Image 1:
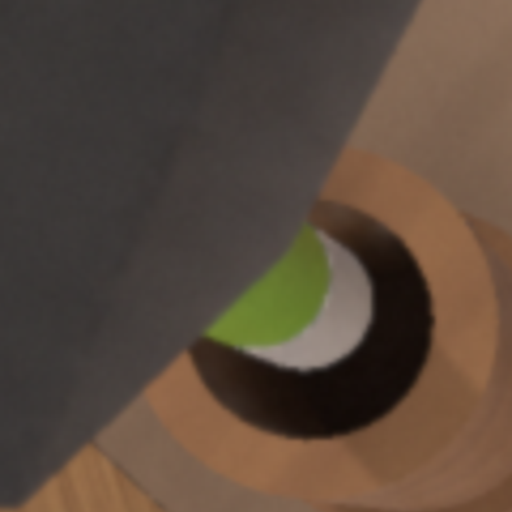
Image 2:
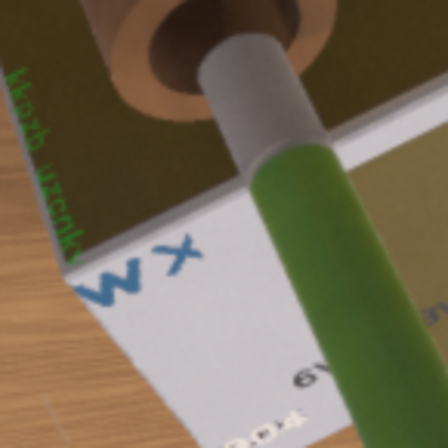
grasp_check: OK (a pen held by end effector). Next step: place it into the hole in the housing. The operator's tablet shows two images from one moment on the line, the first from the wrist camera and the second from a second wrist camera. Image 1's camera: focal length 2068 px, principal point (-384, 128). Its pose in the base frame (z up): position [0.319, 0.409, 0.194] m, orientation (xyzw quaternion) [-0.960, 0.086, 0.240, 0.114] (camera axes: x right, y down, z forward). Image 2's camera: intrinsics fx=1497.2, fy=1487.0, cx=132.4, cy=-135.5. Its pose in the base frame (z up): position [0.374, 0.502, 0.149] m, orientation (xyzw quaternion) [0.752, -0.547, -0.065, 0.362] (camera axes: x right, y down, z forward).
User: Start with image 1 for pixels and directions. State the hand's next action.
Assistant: It's lined up and straight, so push it straight in.
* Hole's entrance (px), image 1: (305, 318)
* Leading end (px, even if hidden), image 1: (305, 303)
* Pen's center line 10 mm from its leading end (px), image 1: (269, 283)
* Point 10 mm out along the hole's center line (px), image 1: (271, 301)
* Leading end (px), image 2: (237, 57)
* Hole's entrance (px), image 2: (225, 38)
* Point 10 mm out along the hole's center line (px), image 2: (264, 117)
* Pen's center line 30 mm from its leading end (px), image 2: (372, 338)
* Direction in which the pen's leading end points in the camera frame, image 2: [-0.29, -0.62, 0.73]
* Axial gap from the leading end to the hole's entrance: 3.3 mm
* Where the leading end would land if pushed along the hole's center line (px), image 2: (224, 32)
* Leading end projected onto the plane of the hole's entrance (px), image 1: (315, 308)
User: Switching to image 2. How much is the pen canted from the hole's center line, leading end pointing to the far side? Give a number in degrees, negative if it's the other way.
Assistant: 0
